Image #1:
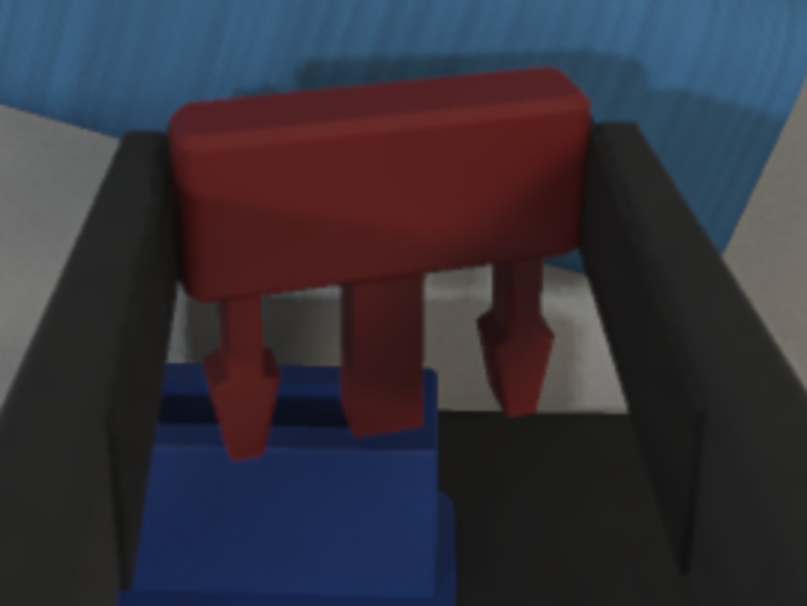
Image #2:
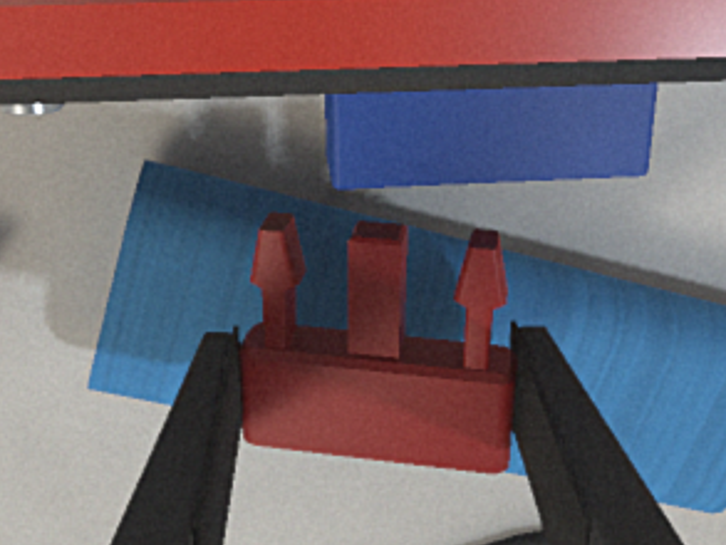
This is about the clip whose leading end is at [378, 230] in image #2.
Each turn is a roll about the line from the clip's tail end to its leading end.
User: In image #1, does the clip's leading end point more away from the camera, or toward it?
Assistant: Away
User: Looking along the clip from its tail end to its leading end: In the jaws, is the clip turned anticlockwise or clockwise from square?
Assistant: Anticlockwise
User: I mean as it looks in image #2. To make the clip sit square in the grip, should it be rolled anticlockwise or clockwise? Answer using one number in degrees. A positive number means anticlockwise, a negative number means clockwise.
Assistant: 12
